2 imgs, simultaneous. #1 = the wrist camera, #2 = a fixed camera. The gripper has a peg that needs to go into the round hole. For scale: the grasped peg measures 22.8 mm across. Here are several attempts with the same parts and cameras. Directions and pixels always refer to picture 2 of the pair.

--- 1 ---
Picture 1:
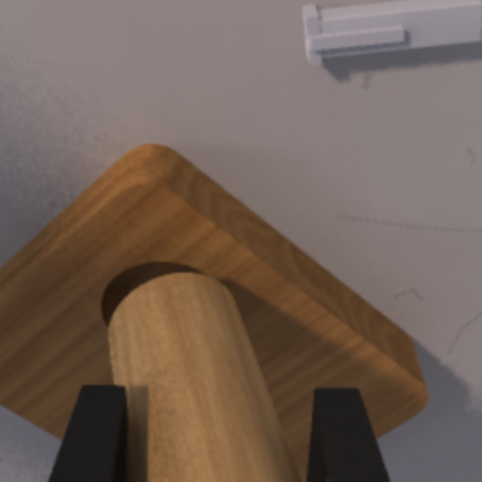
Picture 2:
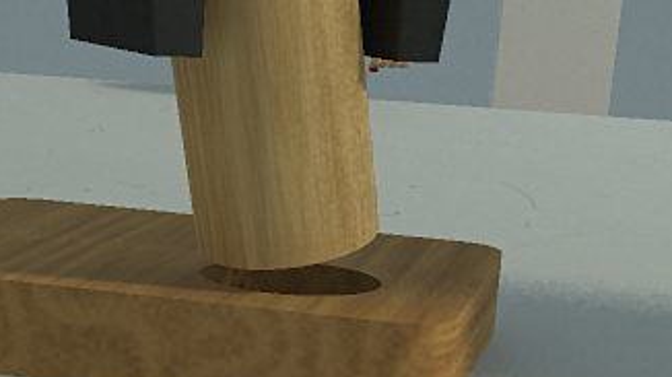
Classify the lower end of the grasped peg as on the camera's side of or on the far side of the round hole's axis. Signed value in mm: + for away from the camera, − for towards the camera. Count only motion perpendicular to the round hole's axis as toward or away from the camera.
-3.2

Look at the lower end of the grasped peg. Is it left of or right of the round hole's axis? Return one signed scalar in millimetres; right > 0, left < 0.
-0.7

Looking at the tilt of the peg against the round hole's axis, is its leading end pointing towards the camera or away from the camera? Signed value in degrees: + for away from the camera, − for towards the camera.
+11

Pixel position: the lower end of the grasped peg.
[288, 235]

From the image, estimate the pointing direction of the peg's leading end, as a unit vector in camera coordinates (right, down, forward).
[0.12, 0.86, 0.49]

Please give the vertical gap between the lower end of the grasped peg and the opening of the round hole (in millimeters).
5.8

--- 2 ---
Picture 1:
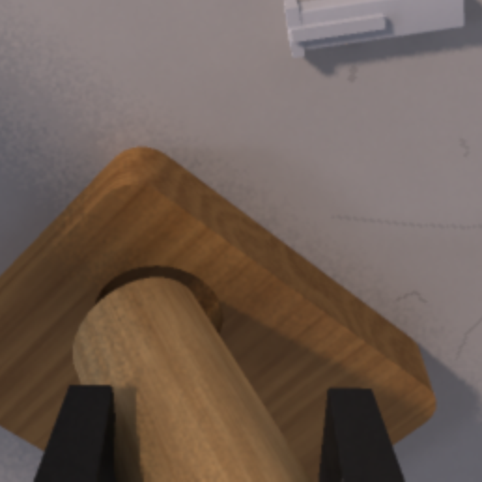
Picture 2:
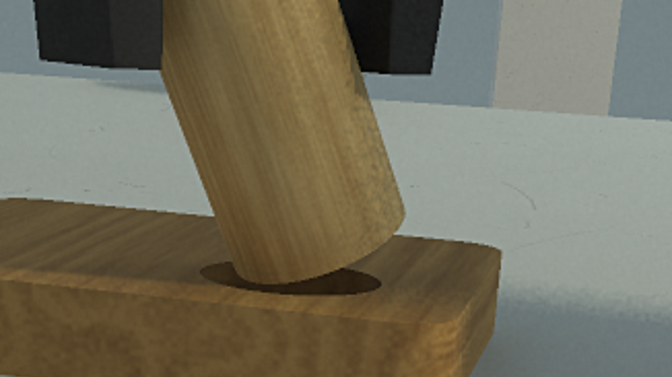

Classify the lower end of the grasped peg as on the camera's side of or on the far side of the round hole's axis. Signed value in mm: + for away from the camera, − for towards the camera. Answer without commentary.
+0.4

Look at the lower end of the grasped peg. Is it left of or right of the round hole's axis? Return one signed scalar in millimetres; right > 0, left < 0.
+3.3

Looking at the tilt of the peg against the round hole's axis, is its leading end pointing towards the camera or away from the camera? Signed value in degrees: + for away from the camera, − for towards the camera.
+15

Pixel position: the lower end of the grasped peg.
[319, 237]

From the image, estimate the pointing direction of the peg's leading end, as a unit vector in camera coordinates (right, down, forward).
[0.33, 0.79, 0.52]

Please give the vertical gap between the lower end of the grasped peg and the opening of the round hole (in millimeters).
5.2

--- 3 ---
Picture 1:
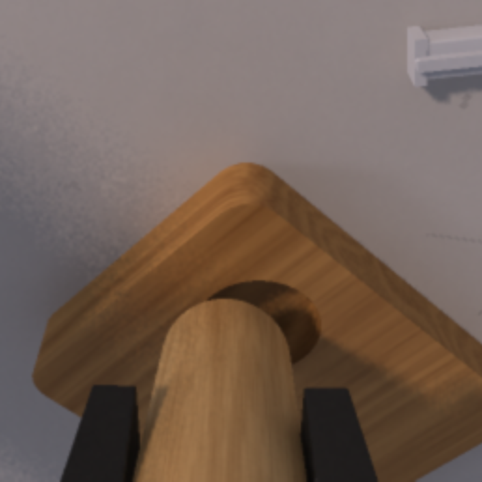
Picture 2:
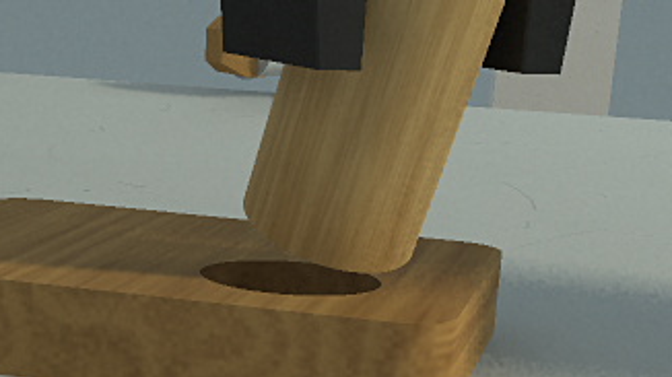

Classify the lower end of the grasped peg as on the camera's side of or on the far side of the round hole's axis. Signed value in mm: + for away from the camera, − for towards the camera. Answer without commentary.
+4.3

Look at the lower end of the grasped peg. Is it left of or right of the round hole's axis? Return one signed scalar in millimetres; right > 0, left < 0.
+4.3

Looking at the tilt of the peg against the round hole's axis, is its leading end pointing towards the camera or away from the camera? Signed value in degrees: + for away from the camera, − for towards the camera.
+17

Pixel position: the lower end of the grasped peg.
[328, 225]

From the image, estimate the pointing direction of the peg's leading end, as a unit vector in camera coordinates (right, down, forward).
[-0.27, 0.76, 0.59]

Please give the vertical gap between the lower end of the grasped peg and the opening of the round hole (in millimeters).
6.3

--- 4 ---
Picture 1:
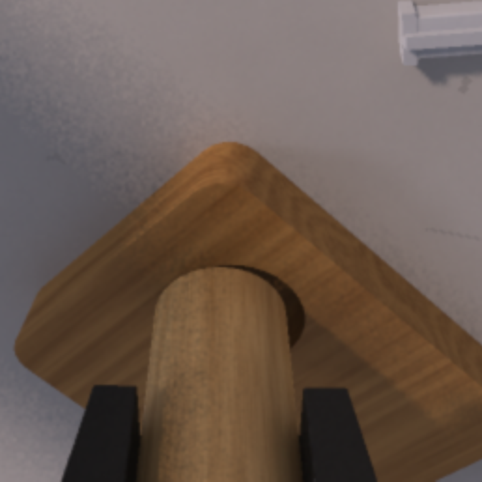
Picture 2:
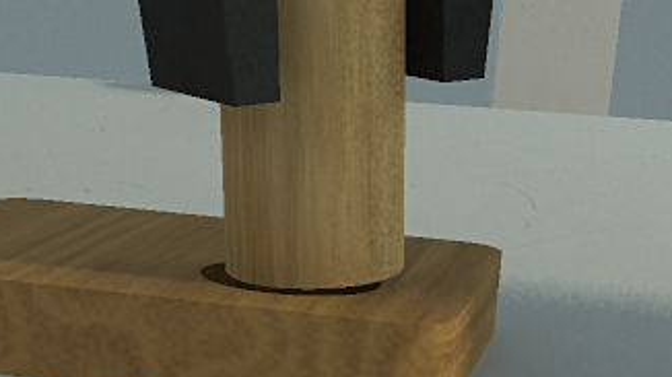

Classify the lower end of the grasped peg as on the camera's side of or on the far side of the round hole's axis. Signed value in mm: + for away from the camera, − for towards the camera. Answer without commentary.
+1.0

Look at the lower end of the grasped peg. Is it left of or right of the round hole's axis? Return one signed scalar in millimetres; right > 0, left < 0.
+3.0

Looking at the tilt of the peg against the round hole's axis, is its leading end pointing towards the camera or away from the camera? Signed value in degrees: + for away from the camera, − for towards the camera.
+3

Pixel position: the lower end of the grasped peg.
[314, 266]

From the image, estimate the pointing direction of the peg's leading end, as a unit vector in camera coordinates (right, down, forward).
[0.03, 0.92, 0.39]

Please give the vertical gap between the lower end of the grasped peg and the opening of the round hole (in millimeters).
1.4
